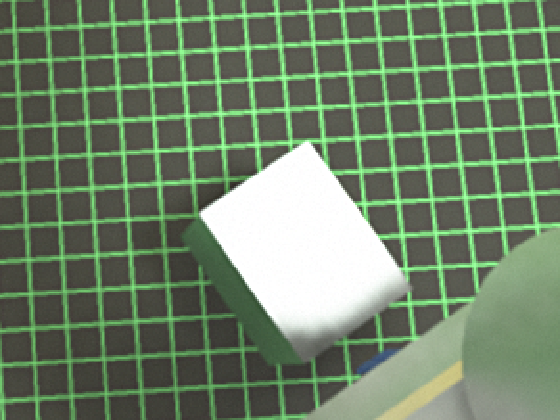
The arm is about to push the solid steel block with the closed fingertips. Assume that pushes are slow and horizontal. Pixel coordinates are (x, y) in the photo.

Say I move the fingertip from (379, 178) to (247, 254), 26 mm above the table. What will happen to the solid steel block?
It slides, and turns counterclockwise by about 35° (seen from above).
